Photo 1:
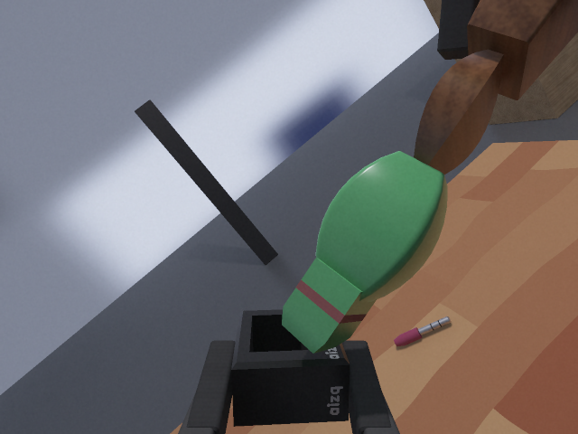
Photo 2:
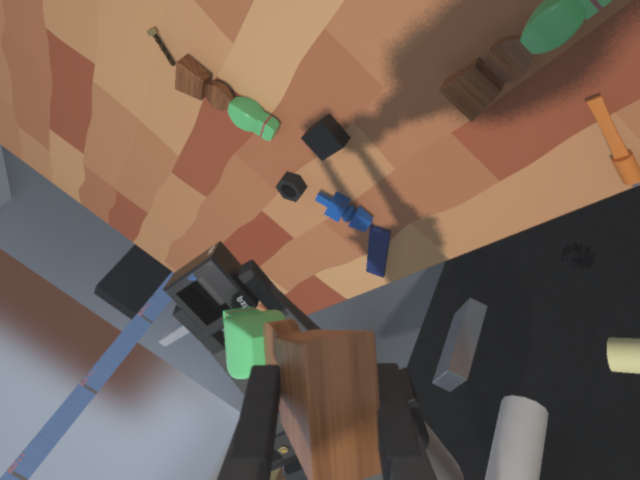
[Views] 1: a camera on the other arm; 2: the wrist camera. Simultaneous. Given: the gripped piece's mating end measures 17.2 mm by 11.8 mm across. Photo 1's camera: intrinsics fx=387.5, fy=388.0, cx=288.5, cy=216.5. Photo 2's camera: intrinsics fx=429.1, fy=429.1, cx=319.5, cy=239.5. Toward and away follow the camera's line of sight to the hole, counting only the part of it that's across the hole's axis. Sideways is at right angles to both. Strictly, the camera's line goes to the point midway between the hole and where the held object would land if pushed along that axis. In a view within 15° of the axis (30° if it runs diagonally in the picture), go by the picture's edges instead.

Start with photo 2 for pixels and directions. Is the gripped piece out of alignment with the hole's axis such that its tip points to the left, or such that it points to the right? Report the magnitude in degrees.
14° left

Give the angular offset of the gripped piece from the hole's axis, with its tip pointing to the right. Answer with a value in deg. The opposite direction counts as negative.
-14

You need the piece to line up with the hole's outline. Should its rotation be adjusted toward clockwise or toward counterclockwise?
It should be adjusted toward counterclockwise.

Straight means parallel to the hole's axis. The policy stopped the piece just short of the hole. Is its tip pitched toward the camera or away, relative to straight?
Its tip is pitched away from the camera.

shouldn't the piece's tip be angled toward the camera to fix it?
yes

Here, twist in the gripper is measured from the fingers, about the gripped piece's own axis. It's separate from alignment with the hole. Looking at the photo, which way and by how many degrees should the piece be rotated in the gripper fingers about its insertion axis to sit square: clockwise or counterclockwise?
clockwise, 3°

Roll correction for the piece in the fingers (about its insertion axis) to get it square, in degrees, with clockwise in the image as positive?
3°

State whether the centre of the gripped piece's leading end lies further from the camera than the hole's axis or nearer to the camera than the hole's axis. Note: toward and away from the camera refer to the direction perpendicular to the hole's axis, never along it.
further

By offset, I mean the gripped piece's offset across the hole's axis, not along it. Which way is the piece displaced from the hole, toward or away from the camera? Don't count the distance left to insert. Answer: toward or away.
away

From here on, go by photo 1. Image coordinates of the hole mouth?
(277, 331)

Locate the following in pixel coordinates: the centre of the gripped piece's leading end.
(309, 336)

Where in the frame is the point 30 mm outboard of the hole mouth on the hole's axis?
(276, 221)

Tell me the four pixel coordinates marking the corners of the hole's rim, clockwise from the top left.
(252, 315), (300, 313), (308, 349), (249, 352)

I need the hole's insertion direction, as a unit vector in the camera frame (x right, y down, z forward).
[0.01, 0.98, 0.20]

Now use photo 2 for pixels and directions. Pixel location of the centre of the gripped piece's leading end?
(236, 328)

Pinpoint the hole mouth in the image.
(204, 302)

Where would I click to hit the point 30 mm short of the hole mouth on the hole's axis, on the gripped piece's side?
(181, 347)

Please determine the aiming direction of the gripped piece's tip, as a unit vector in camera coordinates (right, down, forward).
[-0.41, 0.01, 0.91]

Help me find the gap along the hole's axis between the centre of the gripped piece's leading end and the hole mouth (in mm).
6.5

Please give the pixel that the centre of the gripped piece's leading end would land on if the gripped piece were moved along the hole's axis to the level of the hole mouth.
(239, 319)

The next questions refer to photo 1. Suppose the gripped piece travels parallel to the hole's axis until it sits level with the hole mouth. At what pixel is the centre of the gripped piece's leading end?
(309, 362)

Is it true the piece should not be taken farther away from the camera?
No
